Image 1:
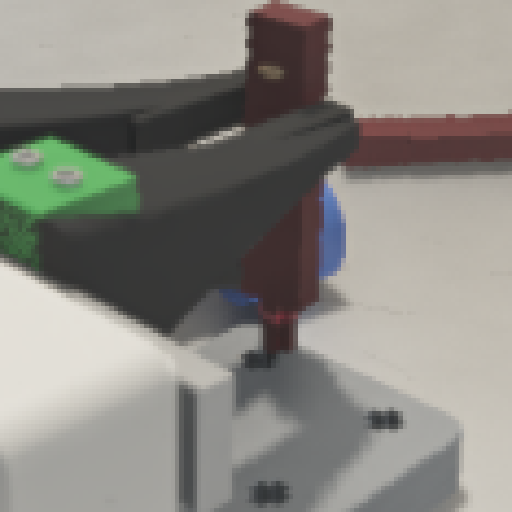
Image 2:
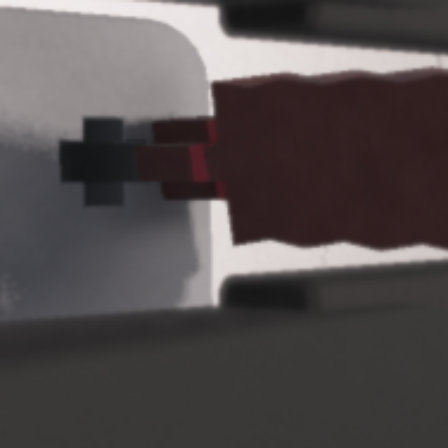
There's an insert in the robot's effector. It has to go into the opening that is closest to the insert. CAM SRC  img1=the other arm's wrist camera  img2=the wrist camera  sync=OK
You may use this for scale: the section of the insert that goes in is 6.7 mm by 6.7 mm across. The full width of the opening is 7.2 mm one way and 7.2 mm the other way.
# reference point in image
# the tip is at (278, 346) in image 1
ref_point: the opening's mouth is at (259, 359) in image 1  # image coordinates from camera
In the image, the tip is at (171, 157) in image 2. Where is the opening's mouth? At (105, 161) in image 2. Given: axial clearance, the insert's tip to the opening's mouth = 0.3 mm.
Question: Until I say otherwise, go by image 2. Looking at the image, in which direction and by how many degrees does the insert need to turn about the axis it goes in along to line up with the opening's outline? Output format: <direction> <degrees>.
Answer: clockwise 9
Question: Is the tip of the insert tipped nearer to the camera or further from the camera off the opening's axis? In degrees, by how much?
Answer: 2° nearer
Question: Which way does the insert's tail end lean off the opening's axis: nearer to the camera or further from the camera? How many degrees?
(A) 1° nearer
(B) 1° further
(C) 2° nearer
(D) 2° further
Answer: D
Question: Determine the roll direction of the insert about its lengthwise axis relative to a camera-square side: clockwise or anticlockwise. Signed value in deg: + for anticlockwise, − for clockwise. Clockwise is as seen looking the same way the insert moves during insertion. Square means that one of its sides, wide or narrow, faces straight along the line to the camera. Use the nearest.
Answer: 9
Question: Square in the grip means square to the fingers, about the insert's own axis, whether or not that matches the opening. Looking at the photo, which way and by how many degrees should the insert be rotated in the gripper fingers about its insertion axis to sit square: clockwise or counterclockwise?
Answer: clockwise, 9°
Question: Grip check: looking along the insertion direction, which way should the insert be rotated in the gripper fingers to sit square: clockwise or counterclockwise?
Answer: Clockwise
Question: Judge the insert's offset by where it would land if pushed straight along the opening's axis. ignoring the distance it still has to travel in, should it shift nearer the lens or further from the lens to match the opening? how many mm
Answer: nearer the lens, 6 mm
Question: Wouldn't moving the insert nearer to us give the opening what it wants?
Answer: Yes
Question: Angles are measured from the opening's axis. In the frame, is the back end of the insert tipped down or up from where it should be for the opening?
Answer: down
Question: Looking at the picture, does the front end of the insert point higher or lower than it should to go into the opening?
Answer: higher
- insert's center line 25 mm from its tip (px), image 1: (282, 226)
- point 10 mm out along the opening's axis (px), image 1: (257, 312)
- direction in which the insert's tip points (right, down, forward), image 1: [-0.06, 0.81, 0.58]
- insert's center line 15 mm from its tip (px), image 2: (296, 157)
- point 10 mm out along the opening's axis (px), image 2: (183, 158)
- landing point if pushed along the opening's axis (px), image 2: (169, 157)
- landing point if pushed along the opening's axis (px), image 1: (278, 347)
